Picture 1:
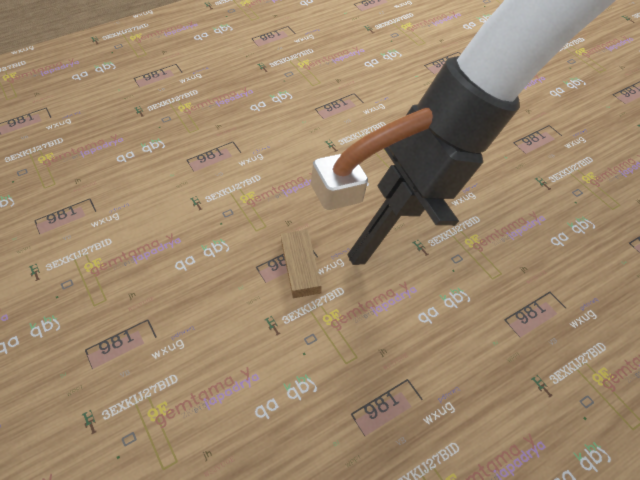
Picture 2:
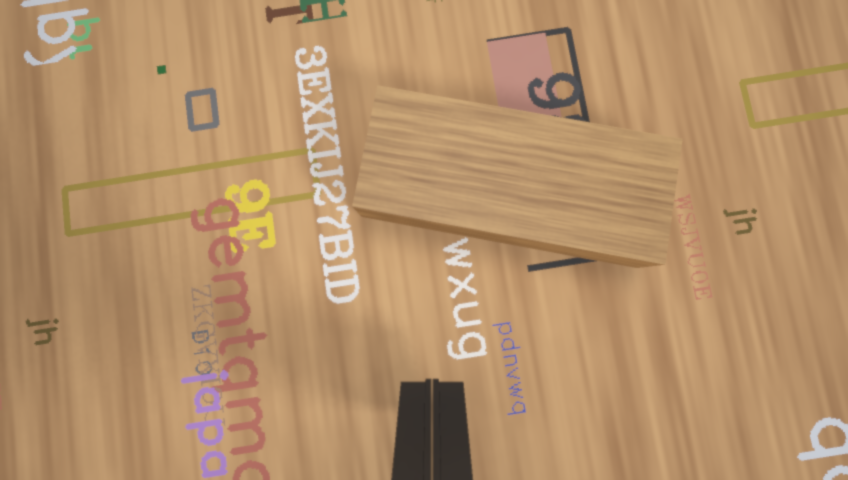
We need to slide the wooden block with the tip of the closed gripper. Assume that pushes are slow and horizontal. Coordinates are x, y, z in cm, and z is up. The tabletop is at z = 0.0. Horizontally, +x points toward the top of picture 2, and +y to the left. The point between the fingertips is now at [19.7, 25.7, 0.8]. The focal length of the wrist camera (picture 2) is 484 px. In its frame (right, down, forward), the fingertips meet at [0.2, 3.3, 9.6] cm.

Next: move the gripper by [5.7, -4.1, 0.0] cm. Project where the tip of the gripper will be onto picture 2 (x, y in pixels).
[627, 126]

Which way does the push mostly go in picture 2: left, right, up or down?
up

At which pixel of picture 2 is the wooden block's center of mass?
[512, 180]

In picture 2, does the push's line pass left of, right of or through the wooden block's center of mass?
Right of it

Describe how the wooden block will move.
It slides, and turns counterclockwise by about 45° (seen from above).

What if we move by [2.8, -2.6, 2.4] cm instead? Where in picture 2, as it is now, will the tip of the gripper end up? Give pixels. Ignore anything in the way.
[600, 260]

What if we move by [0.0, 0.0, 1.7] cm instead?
[432, 432]
